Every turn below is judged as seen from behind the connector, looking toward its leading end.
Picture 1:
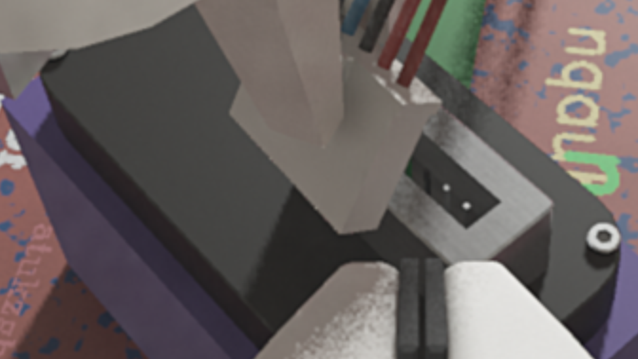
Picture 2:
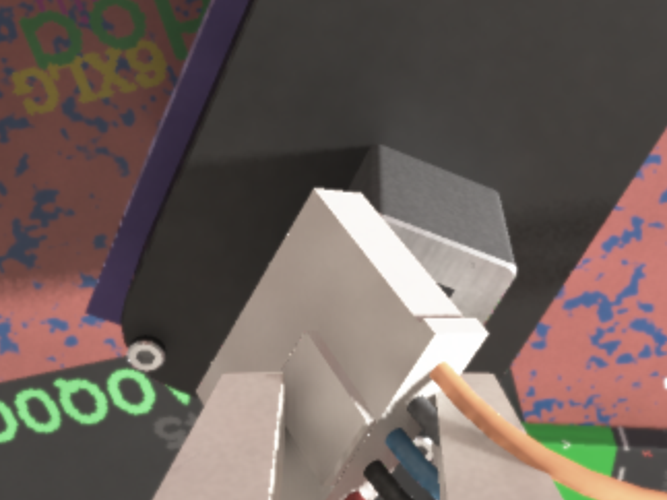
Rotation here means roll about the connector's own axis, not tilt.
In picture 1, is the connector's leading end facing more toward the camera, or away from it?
away
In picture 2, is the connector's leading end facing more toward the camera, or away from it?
away
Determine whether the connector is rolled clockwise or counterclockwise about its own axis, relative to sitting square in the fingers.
clockwise
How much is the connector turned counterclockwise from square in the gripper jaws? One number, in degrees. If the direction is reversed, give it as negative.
-34
